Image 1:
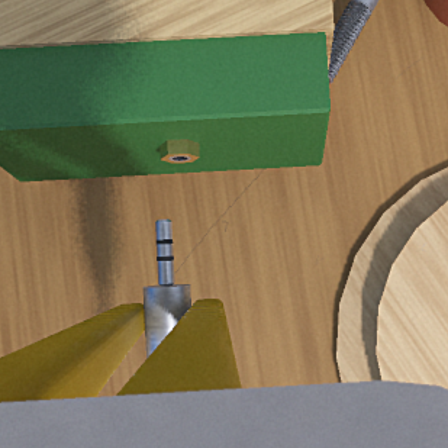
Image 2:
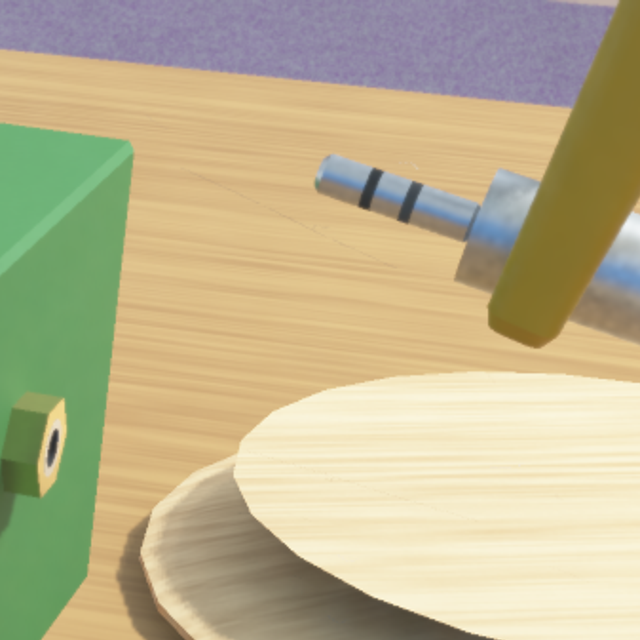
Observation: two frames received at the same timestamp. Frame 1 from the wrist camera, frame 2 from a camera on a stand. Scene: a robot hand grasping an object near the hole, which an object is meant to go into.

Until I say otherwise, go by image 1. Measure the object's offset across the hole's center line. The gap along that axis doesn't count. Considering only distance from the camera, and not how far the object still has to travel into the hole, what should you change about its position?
Move it farther from the camera

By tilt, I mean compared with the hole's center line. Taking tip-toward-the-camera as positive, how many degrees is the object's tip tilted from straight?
11 degrees

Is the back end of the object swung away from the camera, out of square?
Yes

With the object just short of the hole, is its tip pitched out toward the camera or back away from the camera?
Out toward the camera

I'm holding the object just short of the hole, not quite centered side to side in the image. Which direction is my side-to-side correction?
Rightward.

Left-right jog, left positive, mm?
-4.3 mm

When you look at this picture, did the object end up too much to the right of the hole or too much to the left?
left
